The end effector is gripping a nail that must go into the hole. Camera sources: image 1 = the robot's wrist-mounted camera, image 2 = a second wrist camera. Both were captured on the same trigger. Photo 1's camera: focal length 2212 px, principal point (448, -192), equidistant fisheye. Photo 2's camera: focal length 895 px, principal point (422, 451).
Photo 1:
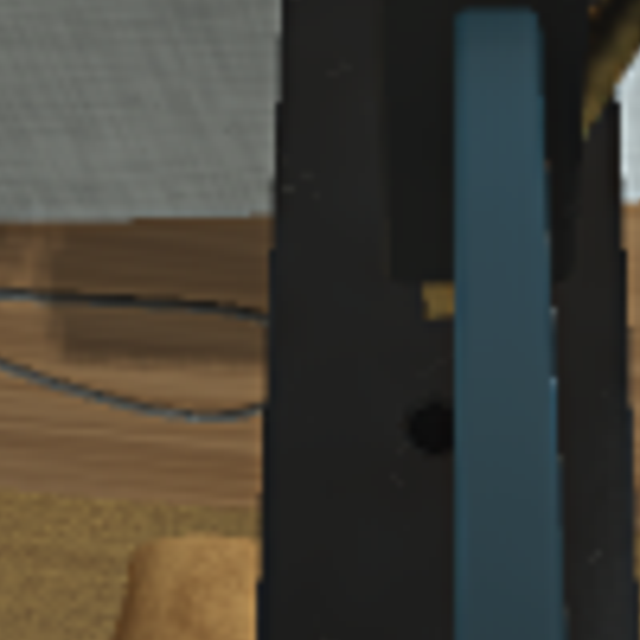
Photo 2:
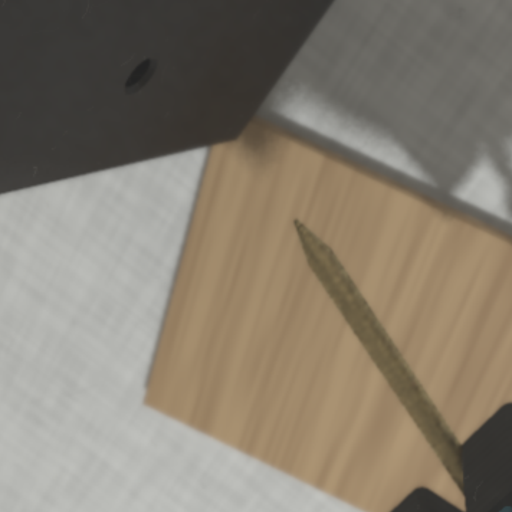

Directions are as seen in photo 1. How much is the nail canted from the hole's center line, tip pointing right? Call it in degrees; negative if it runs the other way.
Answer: -14
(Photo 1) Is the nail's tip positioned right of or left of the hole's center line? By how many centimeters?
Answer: 0.0 cm
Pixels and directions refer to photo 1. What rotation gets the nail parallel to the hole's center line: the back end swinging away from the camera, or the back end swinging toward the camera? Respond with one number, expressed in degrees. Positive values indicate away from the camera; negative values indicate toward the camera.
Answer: 1
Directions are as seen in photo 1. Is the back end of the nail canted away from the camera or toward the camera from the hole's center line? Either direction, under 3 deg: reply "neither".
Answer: neither
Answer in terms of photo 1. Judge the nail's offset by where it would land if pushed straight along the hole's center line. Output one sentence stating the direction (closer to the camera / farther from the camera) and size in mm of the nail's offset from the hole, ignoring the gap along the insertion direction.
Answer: The nail is 1 mm closer to the camera.
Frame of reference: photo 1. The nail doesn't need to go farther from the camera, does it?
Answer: Yes, it does.
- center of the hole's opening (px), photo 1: (435, 426)
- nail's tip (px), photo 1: (429, 318)
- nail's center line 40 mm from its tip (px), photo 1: (599, 57)
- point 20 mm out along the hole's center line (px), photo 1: (434, 333)
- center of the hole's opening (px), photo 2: (141, 76)
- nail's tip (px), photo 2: (294, 219)
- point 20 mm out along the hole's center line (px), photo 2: (267, 194)
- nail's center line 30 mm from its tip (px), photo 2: (429, 421)
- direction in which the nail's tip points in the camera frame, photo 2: [-0.55, -0.81, -0.21]
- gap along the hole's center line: 2.5 cm
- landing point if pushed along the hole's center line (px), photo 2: (139, 73)
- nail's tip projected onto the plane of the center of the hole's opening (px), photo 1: (431, 434)
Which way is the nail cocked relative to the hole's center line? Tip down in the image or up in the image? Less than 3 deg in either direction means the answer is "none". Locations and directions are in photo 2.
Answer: up
